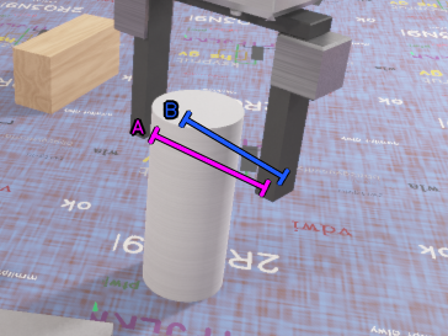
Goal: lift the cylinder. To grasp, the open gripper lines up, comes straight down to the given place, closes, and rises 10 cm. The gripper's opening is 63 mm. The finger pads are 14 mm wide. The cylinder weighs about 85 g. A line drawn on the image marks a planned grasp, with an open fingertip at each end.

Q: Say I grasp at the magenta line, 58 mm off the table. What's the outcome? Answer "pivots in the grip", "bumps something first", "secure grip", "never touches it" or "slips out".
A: secure grip
